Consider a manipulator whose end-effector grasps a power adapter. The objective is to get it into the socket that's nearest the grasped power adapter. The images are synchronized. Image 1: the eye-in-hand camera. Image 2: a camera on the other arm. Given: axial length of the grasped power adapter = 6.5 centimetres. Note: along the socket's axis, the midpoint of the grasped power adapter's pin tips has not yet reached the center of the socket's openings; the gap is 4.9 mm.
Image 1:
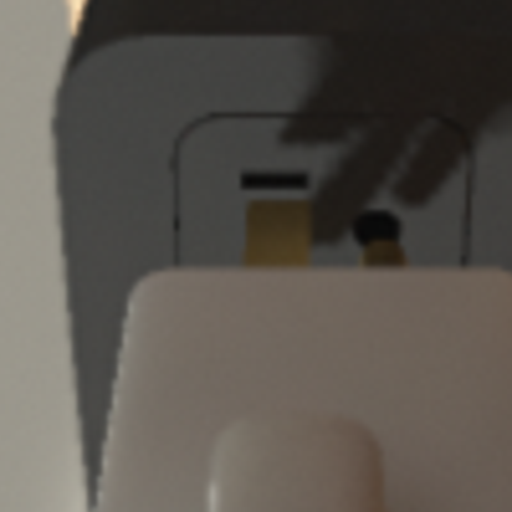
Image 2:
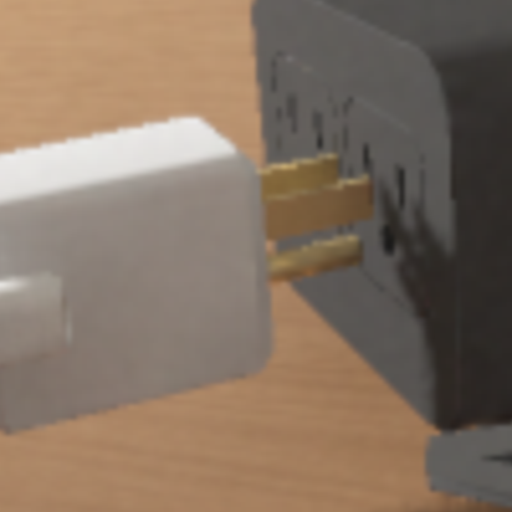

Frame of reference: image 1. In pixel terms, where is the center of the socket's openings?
(322, 230)

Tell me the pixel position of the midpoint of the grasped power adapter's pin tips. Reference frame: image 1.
(327, 255)

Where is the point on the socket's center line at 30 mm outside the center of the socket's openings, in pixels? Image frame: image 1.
(327, 407)

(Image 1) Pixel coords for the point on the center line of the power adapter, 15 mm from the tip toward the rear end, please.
(329, 340)

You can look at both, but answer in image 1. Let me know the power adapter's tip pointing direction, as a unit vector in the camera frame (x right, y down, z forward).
[0.00, -0.34, 0.94]

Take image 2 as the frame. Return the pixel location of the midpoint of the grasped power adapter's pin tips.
(357, 215)

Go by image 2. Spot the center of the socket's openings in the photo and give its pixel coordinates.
(385, 206)

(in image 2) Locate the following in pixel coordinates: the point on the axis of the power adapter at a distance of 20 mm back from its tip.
(238, 241)

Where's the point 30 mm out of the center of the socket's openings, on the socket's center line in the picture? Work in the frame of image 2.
(206, 246)

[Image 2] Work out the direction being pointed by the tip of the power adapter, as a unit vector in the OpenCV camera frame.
[0.95, -0.22, 0.21]

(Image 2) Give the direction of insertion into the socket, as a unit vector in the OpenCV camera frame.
[0.95, -0.22, 0.20]

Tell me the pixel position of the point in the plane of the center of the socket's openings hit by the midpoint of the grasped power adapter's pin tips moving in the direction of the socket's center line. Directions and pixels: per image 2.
(385, 208)

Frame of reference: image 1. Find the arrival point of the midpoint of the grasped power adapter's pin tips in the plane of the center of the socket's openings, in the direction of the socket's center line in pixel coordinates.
(326, 230)

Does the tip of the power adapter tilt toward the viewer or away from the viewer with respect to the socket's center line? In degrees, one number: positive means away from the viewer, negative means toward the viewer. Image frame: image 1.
0

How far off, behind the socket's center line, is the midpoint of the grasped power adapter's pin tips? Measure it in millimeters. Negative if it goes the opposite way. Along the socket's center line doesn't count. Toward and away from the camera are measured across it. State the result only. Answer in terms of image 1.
0.0

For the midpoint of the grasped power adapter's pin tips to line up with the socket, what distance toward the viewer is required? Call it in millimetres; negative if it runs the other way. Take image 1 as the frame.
0.0
